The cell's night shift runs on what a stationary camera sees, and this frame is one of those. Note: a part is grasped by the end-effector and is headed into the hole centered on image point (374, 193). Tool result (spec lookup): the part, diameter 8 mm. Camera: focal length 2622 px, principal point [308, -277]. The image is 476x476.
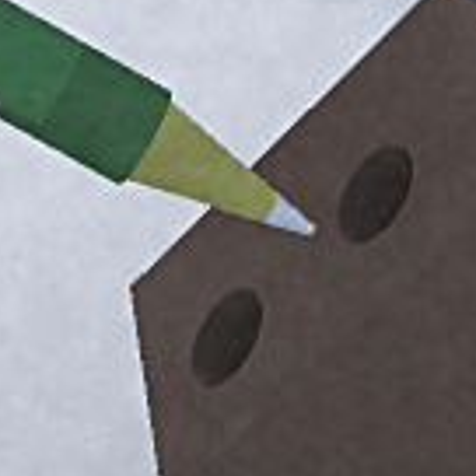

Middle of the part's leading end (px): [311, 231]
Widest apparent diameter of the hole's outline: 110 px
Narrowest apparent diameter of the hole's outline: 59 px
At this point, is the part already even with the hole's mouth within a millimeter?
No
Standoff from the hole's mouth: 7.2 mm
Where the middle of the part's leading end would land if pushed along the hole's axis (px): [380, 272]
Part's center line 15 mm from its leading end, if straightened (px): [161, 140]
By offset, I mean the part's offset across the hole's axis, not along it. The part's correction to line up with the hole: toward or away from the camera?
Away
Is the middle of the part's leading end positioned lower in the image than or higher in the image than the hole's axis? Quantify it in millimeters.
4.9 mm lower
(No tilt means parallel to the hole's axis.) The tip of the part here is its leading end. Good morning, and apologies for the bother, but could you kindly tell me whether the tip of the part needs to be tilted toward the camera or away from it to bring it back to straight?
Away
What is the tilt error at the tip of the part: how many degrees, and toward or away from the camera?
19° toward the camera
